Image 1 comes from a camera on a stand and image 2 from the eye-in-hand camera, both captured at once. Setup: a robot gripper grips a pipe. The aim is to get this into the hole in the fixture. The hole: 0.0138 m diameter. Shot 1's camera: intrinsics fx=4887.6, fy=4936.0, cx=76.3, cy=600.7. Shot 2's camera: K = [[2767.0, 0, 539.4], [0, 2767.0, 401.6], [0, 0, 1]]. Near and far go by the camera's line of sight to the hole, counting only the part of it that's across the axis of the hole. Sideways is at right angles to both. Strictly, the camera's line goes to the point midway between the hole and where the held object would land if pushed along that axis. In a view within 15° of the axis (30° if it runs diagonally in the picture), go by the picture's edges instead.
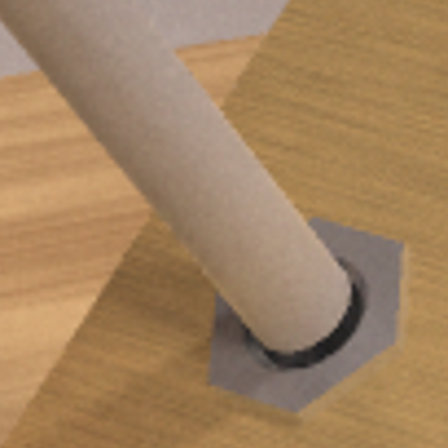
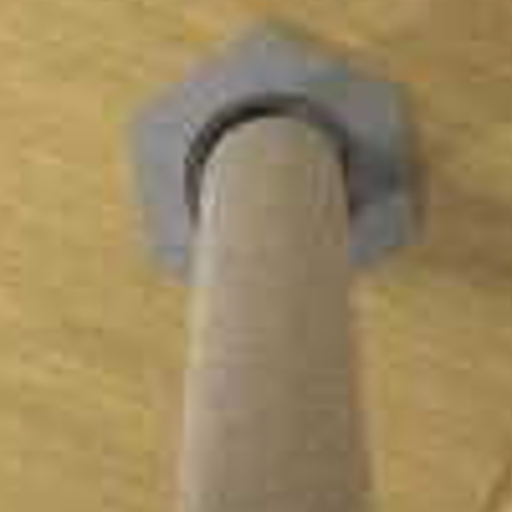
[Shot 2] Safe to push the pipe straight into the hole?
Yes. It's lined up and straight, so push it straight in.
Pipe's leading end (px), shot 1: (301, 305)
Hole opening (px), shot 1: (305, 313)
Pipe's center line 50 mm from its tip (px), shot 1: (106, 59)
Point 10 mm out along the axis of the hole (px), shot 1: (269, 266)
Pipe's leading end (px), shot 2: (273, 186)
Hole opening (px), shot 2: (273, 179)
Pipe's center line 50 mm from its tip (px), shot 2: (275, 380)
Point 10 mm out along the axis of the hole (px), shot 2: (273, 212)
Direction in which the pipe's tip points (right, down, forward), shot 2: [-0.09, -0.36, 0.93]
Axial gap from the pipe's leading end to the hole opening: 1.2 mm
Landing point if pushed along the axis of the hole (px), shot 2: (273, 182)
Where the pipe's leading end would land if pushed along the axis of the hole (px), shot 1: (305, 311)
